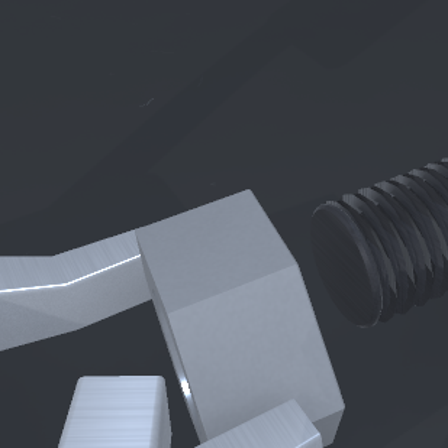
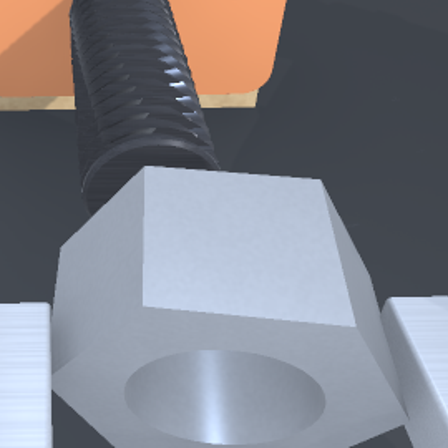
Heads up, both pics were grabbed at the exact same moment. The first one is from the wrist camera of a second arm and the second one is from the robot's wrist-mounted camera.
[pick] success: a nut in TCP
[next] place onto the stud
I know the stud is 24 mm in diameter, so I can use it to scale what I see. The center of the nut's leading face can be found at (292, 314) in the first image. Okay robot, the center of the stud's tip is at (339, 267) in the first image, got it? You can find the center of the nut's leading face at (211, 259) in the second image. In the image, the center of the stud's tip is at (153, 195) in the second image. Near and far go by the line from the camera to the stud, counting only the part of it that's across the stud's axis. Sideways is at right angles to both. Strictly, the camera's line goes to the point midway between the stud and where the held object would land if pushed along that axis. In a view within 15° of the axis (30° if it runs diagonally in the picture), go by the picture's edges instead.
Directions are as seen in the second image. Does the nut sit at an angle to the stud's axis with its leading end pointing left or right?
Right
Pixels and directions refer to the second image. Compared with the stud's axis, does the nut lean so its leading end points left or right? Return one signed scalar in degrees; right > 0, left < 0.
9
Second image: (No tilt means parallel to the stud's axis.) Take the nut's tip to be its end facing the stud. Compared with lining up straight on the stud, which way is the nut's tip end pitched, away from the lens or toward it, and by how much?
Toward the lens, 4°
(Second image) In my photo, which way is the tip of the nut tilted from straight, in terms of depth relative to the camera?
Toward the camera
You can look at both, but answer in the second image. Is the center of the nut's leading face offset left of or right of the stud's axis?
Right
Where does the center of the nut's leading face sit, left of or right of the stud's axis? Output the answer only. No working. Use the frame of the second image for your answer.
Right
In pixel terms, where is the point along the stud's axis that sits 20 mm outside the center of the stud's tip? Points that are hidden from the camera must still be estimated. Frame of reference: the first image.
(240, 307)
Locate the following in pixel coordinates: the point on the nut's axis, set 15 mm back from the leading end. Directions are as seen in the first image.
(207, 348)
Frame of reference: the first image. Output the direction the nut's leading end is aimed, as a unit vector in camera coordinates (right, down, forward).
[0.92, -0.29, 0.25]
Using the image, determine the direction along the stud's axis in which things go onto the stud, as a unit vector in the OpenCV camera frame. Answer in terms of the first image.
[0.88, -0.25, 0.40]
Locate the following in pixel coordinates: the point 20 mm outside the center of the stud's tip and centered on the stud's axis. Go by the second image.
(172, 299)
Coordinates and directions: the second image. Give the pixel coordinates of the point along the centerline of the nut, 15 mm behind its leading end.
(219, 358)
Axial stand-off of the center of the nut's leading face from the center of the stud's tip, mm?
13 mm
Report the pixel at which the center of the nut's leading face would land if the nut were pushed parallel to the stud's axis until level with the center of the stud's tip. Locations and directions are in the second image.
(194, 193)
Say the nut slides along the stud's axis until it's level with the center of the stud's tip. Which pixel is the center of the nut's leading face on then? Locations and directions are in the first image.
(359, 285)
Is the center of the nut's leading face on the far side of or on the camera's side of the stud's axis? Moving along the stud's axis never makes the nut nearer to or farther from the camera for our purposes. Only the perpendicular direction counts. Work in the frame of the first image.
Camera's side
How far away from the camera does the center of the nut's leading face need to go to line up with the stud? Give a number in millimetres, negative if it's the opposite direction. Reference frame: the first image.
5
